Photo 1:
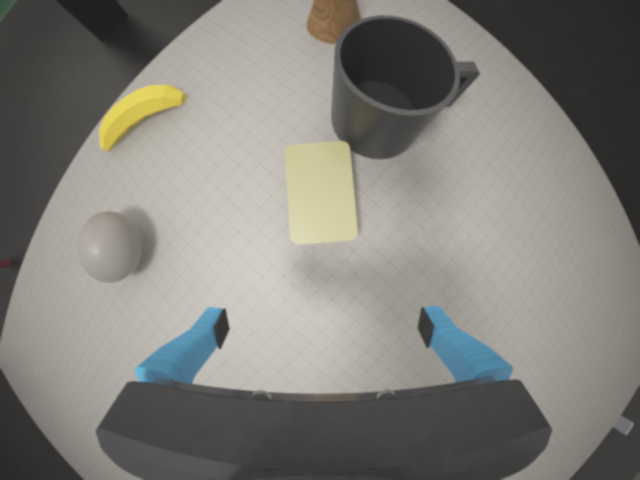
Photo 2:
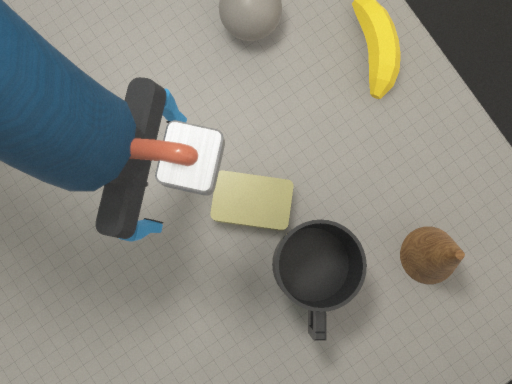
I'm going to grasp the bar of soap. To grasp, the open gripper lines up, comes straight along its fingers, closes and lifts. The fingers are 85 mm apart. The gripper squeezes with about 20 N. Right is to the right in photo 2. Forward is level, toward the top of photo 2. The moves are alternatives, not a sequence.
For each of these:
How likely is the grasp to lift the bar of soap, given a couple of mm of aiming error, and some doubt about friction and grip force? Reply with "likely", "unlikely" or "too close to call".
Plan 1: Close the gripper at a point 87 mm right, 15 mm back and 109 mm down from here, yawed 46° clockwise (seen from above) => unlikely
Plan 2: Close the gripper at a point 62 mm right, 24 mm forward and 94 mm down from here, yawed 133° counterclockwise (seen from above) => unlikely
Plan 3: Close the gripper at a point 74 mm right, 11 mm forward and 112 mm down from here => unlikely
